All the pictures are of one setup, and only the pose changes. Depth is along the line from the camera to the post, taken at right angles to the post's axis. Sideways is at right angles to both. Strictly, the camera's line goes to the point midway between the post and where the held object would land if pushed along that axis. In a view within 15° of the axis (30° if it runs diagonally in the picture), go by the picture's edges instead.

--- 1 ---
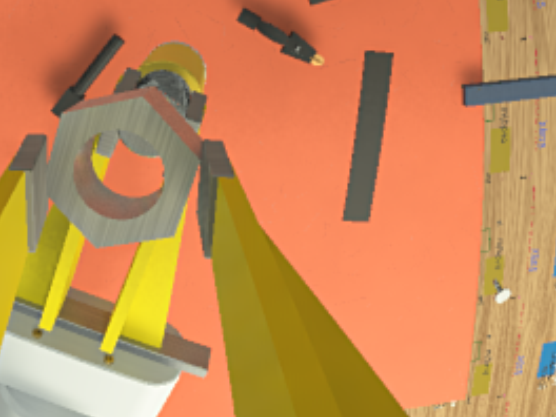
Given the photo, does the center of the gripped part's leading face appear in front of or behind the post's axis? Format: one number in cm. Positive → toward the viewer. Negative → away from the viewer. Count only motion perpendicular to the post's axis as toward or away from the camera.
-0.34
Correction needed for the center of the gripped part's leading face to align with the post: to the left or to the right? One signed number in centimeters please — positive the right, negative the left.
+0.08
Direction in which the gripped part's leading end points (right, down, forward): [0.18, -0.27, 0.95]
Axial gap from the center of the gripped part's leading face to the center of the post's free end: 2.66 cm

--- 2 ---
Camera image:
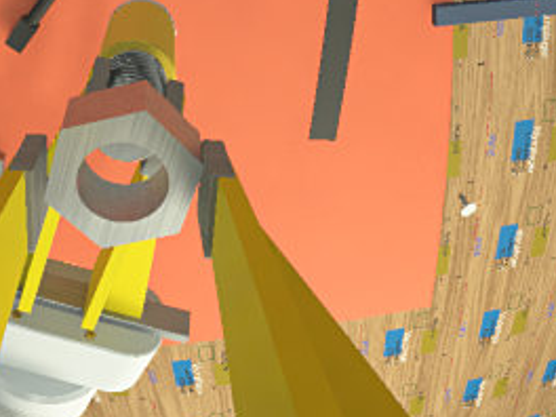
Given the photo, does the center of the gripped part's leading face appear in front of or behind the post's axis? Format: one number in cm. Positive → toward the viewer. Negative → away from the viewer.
0.00
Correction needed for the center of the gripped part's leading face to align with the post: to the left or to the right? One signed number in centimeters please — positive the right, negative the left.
0.00
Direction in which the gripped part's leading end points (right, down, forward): [0.02, -0.50, 0.86]
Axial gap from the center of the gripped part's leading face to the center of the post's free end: 1.13 cm

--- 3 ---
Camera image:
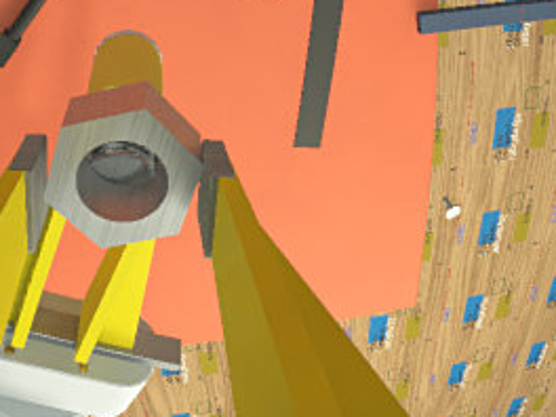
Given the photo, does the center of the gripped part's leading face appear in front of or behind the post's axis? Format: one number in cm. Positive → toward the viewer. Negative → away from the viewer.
+1.42
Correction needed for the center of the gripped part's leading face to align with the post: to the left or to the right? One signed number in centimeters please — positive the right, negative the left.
-0.13
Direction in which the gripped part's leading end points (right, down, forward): [0.04, -0.48, 0.88]
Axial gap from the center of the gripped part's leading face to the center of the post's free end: 0.13 cm

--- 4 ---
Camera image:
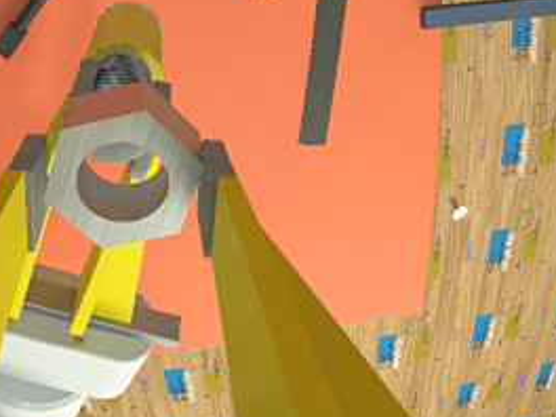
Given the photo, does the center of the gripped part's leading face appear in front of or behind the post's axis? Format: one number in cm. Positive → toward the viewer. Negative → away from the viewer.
-0.02
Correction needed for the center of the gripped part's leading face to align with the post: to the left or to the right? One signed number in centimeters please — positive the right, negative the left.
-0.39
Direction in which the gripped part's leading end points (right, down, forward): [0.02, -0.50, 0.86]
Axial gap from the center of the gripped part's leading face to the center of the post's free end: 0.93 cm

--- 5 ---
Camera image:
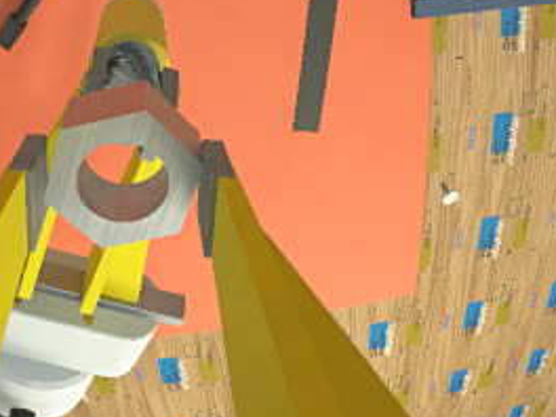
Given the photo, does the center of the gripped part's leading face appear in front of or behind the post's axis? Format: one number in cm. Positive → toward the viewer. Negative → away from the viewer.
0.00
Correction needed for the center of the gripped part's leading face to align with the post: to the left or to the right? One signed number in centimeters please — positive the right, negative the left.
0.00
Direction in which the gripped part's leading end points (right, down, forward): [0.02, -0.50, 0.86]
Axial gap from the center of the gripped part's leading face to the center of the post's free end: 2.21 cm

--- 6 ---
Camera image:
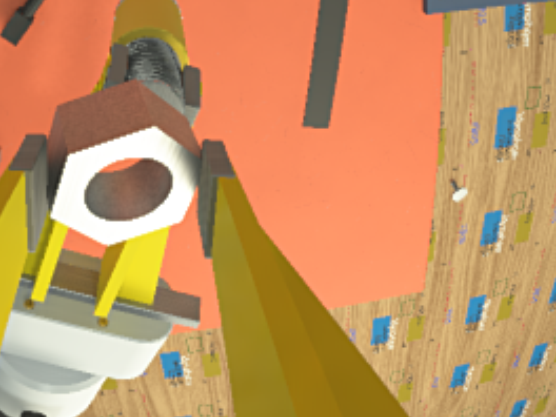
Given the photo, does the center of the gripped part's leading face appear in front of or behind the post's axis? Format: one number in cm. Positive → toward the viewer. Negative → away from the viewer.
-0.05
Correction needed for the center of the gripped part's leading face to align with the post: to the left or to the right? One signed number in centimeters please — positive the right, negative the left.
+1.02
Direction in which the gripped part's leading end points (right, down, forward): [-0.23, -0.69, 0.69]
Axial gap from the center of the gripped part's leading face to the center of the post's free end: 1.70 cm

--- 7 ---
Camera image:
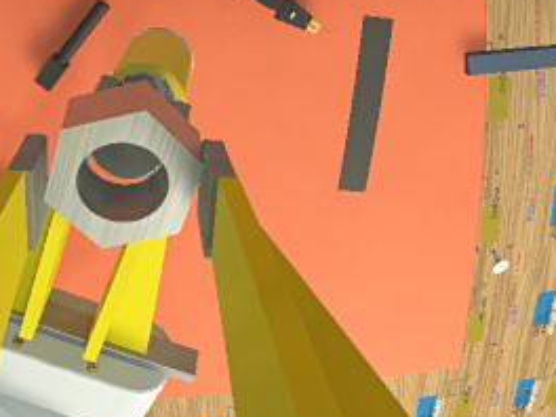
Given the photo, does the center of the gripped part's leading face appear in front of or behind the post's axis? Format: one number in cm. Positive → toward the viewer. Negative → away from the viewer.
+0.20
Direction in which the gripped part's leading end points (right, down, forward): [0.02, -0.50, 0.86]
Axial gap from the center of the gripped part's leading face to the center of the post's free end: 0.58 cm

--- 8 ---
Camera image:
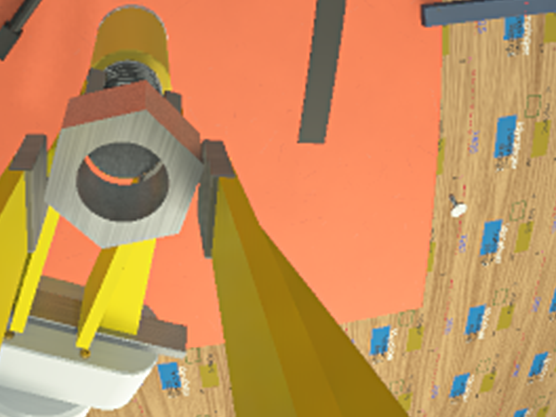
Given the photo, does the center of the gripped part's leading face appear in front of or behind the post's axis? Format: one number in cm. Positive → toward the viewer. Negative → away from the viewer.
-0.03
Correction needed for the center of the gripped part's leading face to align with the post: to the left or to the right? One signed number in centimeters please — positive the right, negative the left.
0.00
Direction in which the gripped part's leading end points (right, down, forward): [0.02, -0.50, 0.87]
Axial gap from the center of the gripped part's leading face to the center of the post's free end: 0.04 cm
